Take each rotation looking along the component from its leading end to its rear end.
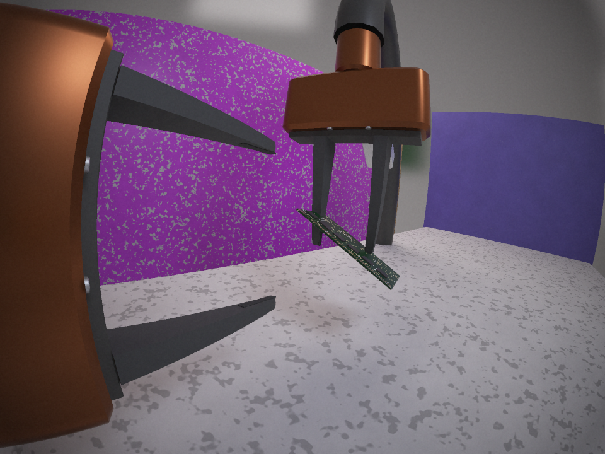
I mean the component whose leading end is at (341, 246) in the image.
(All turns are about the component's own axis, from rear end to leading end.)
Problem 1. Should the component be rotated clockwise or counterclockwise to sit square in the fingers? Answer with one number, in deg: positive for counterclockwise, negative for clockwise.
30
